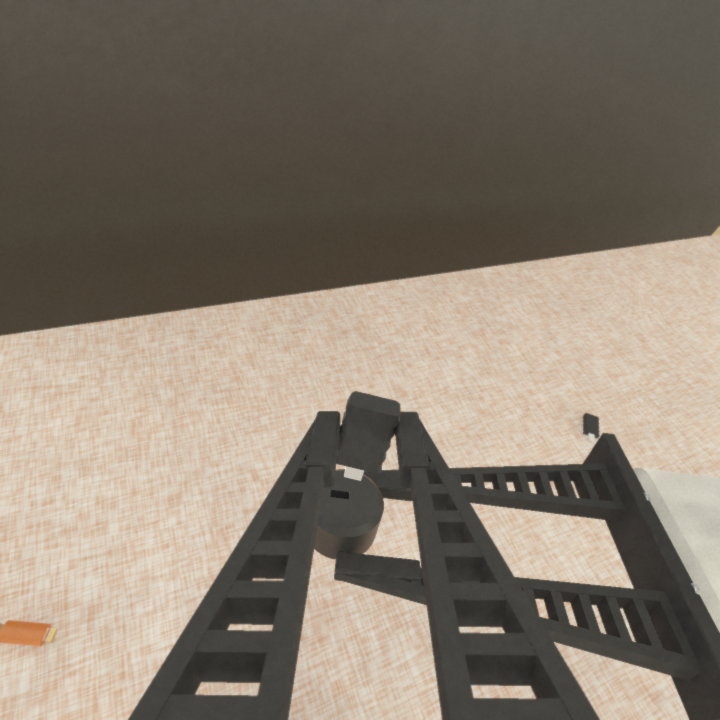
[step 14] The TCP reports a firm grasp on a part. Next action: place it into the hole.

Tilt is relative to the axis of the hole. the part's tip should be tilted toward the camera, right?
no
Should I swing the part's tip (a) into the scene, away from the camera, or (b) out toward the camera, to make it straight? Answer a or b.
a
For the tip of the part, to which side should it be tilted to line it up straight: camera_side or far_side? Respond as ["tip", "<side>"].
["tip", "far_side"]
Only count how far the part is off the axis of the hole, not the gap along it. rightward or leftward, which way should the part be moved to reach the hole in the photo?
leftward
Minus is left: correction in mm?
-3 mm
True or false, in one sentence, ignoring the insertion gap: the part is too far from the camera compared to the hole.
False, it is not too far from the camera.
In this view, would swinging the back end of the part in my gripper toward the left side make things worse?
No
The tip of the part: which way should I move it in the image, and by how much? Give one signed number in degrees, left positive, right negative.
-3°
